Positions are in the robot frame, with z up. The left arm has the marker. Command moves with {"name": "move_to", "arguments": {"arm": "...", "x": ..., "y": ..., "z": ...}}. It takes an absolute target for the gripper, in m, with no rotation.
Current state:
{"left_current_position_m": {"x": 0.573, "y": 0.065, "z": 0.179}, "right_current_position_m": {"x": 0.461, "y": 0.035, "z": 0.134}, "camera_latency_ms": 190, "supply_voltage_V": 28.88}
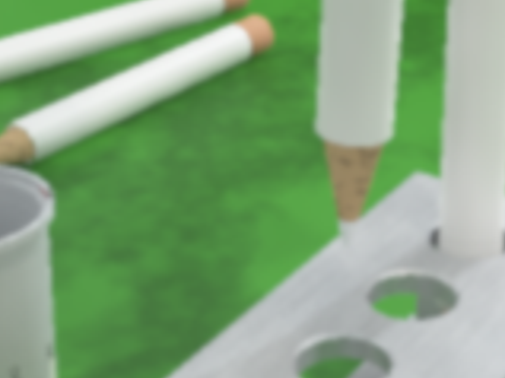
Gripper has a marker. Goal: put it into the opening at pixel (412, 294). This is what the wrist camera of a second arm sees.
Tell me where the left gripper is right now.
{"x": 0.573, "y": 0.065, "z": 0.179}
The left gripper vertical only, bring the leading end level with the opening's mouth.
{"name": "move_to", "arguments": {"arm": "left", "x": 0.573, "y": 0.065, "z": 0.168}}
